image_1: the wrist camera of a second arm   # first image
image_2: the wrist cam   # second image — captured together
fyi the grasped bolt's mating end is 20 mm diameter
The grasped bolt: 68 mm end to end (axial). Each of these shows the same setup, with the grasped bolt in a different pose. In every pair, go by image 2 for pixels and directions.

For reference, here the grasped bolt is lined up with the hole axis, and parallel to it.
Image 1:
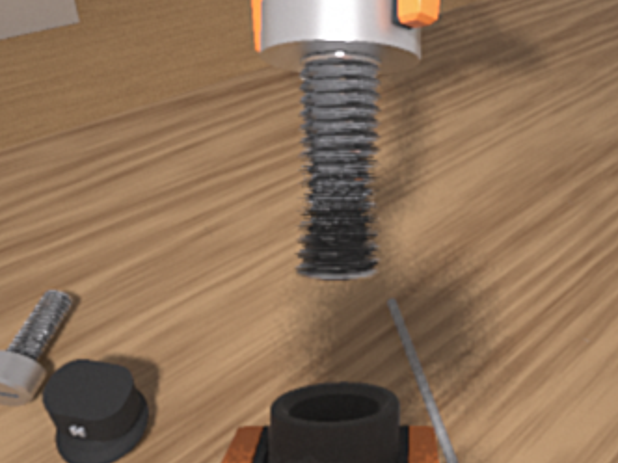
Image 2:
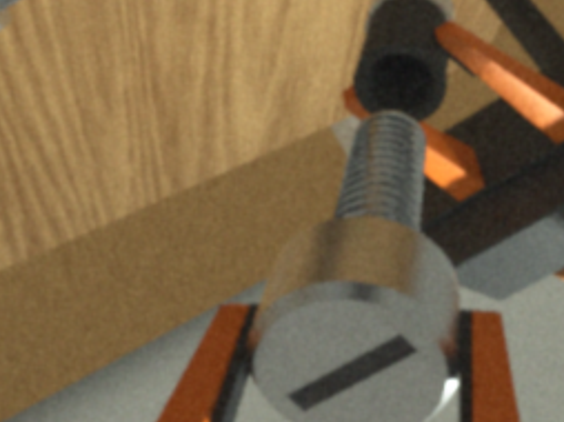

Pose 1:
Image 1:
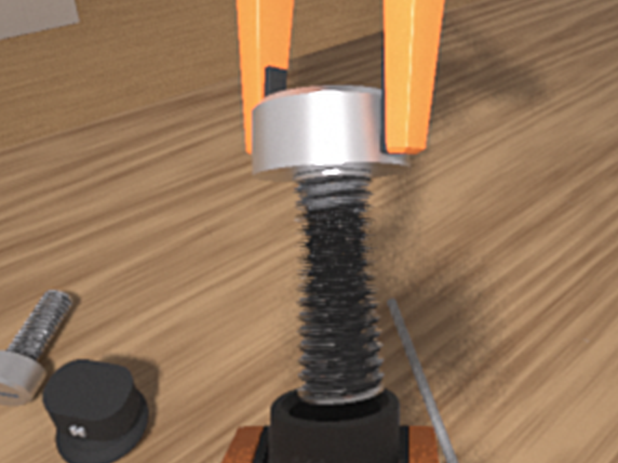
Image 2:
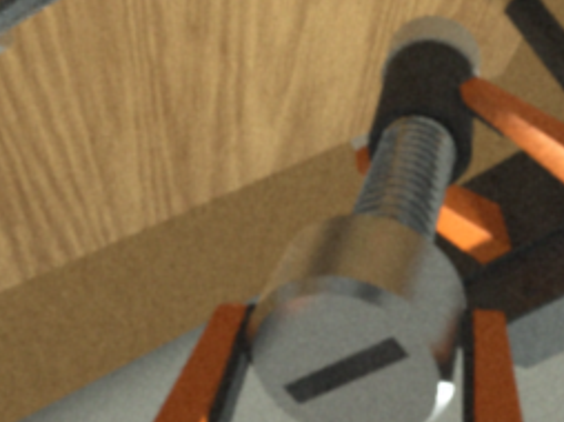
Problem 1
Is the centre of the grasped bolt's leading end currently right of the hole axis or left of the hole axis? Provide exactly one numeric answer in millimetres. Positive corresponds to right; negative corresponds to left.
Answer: -0.3
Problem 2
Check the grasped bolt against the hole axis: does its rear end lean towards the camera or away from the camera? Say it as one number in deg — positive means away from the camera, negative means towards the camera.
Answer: 0
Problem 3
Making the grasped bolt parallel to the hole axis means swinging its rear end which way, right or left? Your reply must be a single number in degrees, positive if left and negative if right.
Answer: -6
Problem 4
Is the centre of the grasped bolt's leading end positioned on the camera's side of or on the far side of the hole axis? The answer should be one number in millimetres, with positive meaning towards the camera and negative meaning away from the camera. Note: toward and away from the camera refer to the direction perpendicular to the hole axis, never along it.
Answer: +2.0
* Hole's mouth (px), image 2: (419, 150)
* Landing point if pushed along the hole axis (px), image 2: (419, 143)

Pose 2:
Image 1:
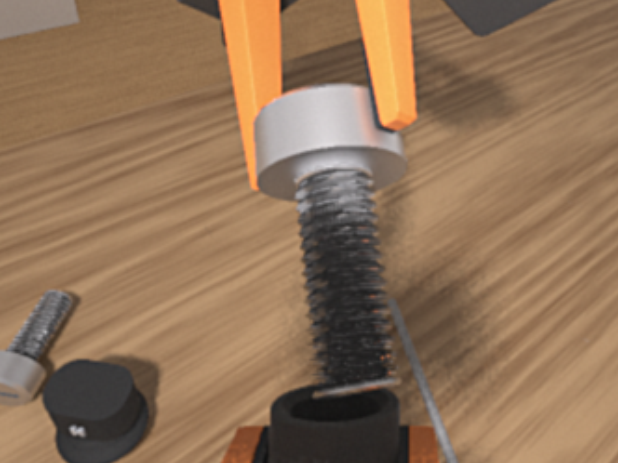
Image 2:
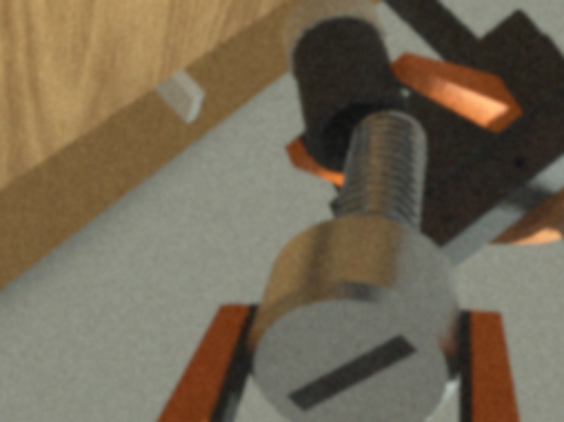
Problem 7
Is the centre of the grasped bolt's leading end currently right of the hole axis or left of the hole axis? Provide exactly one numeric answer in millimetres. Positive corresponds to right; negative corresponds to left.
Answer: +6.9
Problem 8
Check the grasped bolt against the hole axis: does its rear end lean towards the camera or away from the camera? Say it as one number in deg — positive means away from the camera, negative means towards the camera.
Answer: -12
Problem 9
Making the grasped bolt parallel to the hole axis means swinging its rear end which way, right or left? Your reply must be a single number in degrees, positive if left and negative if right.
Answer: -17
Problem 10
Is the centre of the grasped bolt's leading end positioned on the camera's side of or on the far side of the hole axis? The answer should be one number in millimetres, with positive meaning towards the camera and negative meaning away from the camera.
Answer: -1.6
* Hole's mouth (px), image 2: (361, 136)
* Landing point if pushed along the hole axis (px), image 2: (387, 132)

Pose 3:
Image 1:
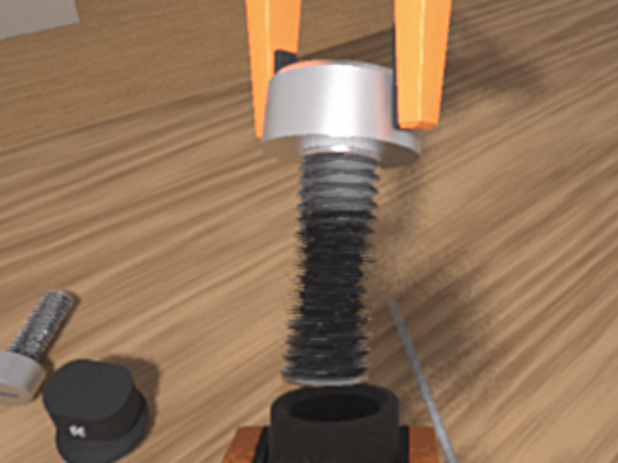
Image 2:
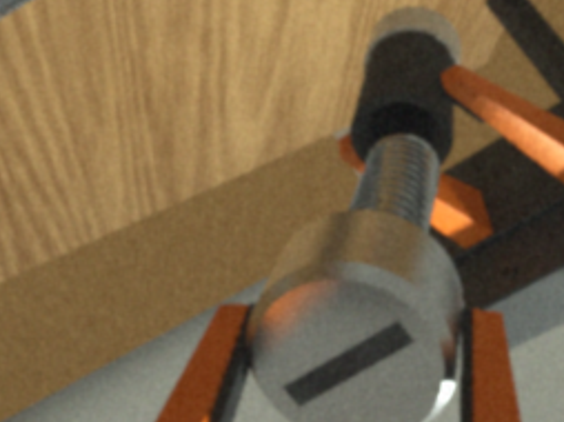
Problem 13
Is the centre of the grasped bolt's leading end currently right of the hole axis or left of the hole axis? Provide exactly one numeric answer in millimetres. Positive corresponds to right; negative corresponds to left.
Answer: +1.9
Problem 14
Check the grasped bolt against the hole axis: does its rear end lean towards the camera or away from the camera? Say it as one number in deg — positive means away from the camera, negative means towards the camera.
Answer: -8
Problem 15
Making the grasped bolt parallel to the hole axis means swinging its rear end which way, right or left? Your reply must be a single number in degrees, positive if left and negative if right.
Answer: -5
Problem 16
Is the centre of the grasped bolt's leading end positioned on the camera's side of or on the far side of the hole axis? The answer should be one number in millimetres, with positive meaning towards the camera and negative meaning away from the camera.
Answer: -4.6
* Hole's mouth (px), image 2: (401, 137)
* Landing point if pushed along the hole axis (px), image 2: (406, 152)
